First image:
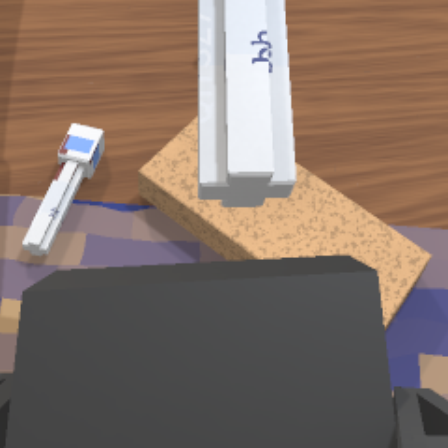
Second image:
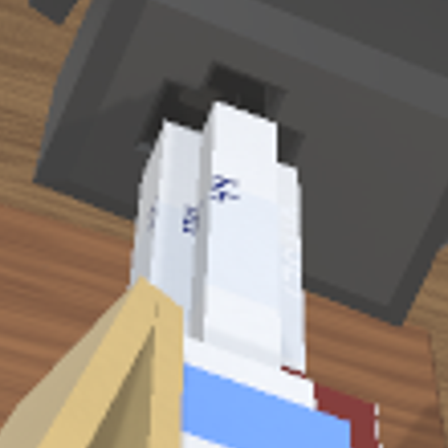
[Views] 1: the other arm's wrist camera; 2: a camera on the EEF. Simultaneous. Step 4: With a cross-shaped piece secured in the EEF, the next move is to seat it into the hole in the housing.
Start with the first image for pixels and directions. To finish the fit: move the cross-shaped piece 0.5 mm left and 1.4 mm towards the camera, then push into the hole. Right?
No. That move goes the wrong way. Shift the cross-shaped piece 0.5 mm left and 1.4 mm away from the camera. Then guide it straight in.
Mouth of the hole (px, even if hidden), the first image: (244, 282)
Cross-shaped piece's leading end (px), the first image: (246, 192)
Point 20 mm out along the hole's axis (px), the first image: (239, 108)
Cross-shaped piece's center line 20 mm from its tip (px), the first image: (241, 34)
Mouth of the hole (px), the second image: (219, 141)
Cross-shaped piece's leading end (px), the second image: (219, 171)
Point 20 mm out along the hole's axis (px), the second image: (215, 253)
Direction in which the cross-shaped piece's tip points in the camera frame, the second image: [0.01, -0.28, 0.96]
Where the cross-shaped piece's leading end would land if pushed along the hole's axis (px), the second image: (221, 123)
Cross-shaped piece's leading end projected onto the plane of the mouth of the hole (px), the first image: (249, 278)
